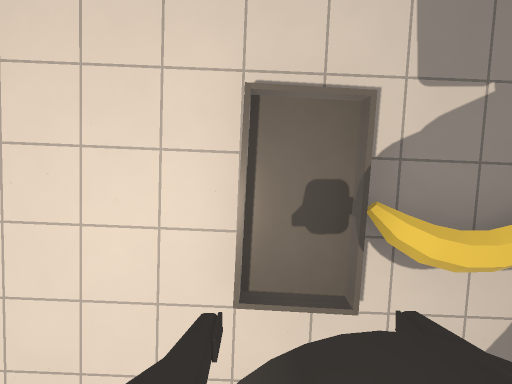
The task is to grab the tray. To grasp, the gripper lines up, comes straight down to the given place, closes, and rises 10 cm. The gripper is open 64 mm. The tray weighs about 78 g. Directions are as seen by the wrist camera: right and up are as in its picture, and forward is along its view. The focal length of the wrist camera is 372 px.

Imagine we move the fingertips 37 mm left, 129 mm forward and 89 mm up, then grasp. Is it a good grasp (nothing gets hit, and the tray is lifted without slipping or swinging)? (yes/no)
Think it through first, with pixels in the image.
Open fingertips: [187, 135] and [276, 134]
Their height above the table: 10 mm
Way in: clear.
The fingers overlap it by 17 mm from their tips.
Width at the pads: 4 mm
Once gripped, the pads press on it head-on.
Weight: about 78 g
Center of mass: [300, 199], 61 mm horizontally from the middle of where it's gripped
The pads can hold that.
Answer: yes
